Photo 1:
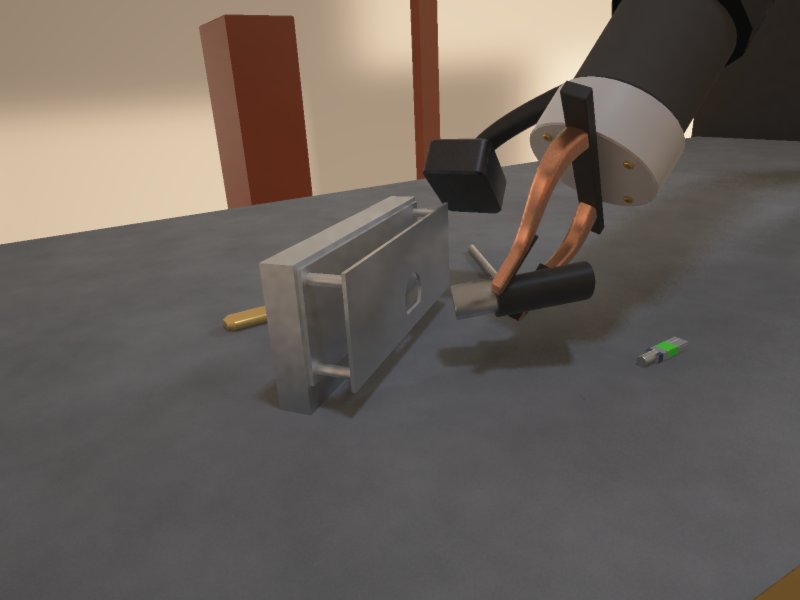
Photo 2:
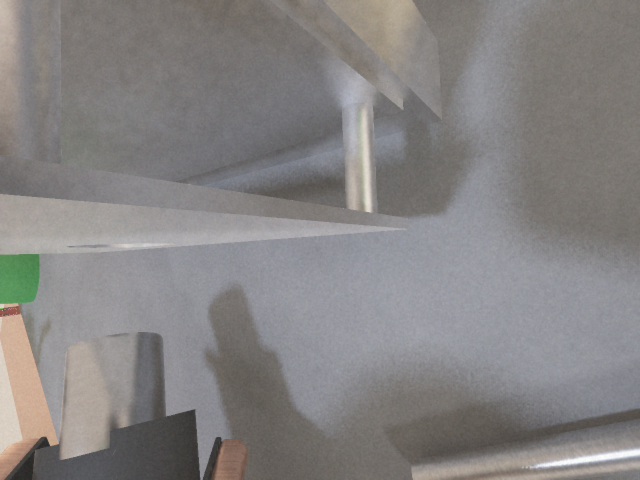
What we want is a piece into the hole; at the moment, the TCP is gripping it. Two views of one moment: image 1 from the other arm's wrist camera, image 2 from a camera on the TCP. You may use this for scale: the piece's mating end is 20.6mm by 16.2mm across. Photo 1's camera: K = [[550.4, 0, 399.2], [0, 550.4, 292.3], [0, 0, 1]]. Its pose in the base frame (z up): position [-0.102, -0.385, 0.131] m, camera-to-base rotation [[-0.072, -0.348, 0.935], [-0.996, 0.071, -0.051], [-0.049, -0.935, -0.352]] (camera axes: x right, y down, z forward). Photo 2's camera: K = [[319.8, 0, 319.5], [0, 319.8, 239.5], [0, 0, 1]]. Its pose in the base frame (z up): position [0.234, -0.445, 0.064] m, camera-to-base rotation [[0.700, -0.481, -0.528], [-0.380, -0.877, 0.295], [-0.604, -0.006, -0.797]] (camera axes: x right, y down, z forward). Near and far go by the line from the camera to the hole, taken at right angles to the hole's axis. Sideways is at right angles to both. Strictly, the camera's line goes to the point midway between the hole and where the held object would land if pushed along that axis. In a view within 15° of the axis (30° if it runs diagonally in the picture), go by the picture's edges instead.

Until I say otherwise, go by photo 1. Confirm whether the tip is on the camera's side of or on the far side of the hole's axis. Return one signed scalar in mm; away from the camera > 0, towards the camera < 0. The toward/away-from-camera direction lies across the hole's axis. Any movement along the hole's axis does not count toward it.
-8.0
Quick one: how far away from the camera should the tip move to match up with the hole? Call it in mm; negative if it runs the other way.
8.0
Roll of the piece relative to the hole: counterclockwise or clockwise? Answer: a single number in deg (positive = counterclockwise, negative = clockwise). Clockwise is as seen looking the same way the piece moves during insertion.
-28
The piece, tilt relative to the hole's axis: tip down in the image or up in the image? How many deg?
17° down
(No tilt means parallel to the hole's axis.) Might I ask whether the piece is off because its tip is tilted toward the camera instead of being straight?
Yes
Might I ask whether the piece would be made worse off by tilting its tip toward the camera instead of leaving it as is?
Yes
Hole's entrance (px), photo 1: (413, 294)
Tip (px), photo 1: (454, 306)
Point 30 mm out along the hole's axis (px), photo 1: (470, 300)
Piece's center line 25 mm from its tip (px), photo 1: (505, 296)
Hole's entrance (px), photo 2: (129, 245)
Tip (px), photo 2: (117, 342)
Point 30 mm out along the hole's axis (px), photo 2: (131, 373)
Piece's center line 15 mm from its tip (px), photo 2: (117, 407)
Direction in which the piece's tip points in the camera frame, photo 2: [-0.23, -0.89, 0.38]
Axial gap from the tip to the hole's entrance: 24.2 mm
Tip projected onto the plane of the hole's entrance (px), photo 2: (116, 247)
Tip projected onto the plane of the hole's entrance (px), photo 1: (407, 302)
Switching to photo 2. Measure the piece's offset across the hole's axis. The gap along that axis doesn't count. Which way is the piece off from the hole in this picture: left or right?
left
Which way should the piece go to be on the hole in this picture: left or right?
right
